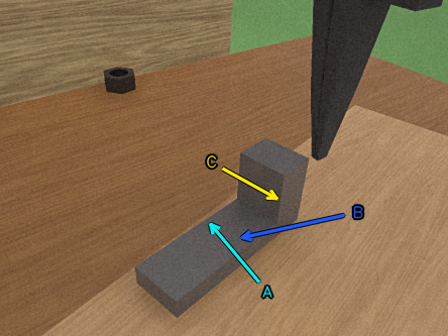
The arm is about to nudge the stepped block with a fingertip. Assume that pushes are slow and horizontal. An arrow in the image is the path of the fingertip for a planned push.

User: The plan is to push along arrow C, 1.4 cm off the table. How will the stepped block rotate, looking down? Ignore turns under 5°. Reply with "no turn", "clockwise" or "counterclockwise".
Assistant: clockwise
